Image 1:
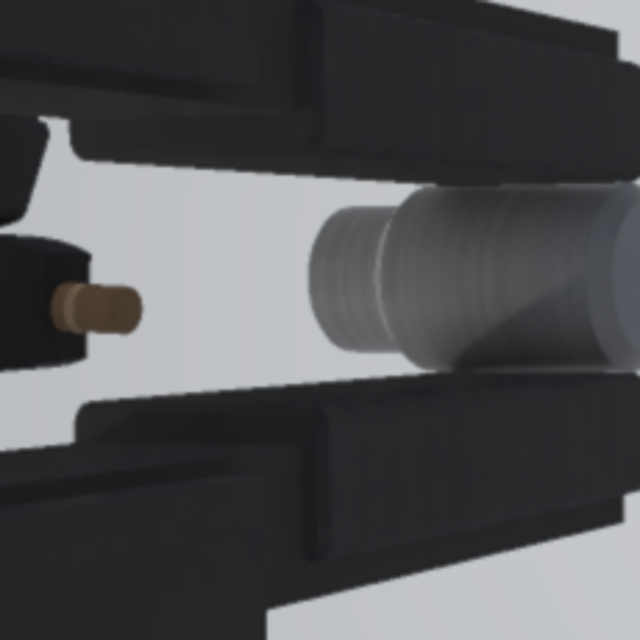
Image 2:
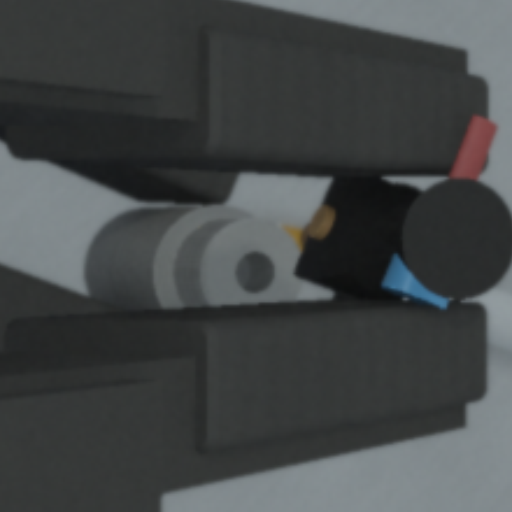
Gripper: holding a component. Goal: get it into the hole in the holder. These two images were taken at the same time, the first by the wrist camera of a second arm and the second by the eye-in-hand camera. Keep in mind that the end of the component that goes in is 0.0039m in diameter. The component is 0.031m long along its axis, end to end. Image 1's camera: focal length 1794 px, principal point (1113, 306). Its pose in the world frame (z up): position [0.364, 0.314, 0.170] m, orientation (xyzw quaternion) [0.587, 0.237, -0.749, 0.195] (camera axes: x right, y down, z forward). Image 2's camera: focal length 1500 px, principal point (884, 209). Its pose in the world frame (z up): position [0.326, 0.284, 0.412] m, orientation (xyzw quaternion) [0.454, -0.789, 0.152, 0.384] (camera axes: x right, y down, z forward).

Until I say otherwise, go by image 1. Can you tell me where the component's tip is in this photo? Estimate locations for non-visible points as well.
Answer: (129, 310)
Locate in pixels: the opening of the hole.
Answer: (350, 279)
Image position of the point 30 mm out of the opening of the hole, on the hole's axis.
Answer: (25, 281)
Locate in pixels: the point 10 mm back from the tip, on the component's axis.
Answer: (6, 303)
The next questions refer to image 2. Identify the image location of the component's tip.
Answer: (319, 238)
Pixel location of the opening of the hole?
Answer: (255, 272)
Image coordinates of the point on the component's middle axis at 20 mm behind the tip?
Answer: (405, 238)
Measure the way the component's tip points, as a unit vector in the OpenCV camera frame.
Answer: [-0.66, 0.01, 0.75]
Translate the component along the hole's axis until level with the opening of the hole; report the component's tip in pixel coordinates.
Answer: (231, 238)
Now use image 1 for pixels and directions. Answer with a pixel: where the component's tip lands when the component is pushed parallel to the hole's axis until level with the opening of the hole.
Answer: (321, 310)
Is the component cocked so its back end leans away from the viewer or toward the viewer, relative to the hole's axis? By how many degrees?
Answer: toward, 8.9 deg
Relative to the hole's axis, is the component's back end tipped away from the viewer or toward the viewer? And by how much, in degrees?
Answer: toward, 8.9 deg
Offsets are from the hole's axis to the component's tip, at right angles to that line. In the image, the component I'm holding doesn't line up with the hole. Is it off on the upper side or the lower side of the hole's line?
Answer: lower
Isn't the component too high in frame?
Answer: No
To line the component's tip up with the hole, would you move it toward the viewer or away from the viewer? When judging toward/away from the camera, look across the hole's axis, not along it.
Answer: away
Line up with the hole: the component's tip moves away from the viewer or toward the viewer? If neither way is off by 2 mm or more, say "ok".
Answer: away
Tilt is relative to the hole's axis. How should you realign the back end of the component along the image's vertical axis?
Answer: Tilt it down
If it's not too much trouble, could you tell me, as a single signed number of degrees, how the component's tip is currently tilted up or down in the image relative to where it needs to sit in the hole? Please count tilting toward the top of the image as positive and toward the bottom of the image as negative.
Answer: -3.5°
